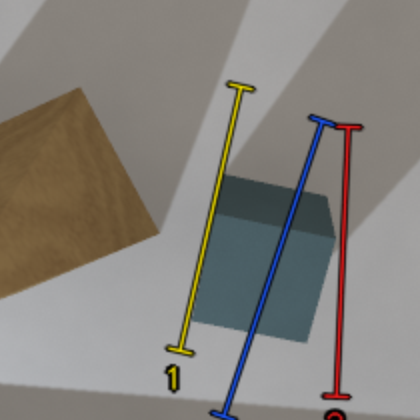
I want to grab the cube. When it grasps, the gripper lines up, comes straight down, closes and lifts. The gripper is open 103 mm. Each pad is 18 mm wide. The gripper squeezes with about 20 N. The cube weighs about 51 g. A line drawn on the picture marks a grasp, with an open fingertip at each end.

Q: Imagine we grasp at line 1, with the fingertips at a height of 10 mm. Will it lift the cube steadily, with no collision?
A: Yes.
